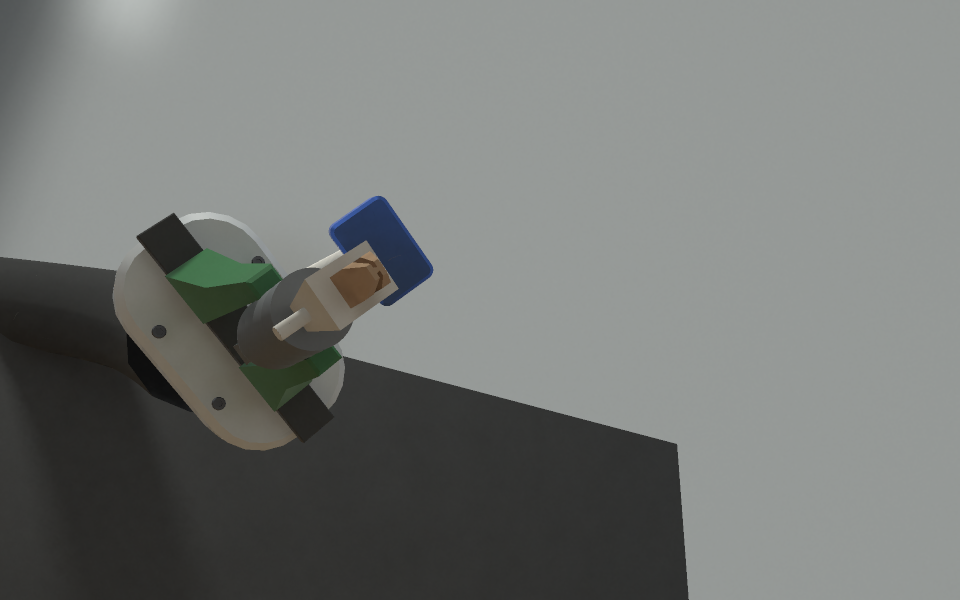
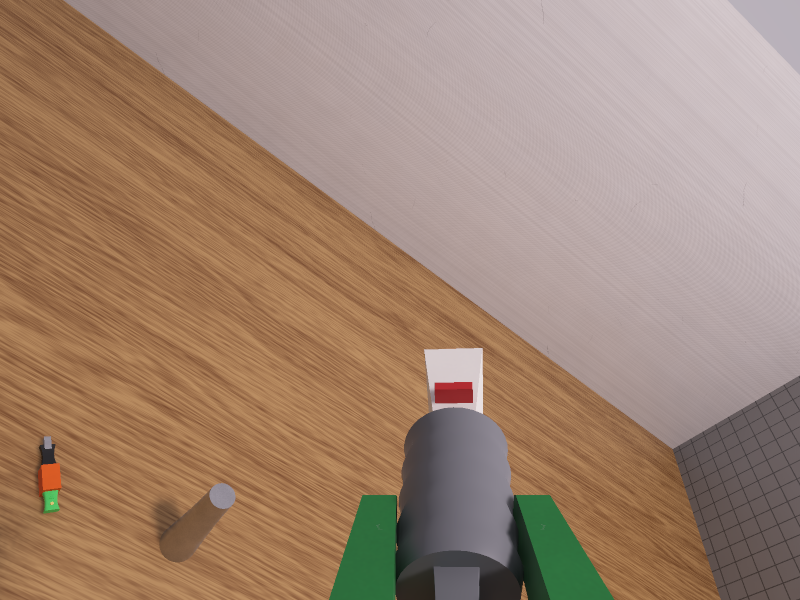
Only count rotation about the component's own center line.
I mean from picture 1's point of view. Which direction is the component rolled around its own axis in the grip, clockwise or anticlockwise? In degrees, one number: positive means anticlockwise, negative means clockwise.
-4
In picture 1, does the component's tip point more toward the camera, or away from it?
Toward
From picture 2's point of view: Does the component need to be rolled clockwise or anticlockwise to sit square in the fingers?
Clockwise
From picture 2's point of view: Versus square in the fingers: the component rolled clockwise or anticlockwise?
Anticlockwise
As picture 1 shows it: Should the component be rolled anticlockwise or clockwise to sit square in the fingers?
Anticlockwise
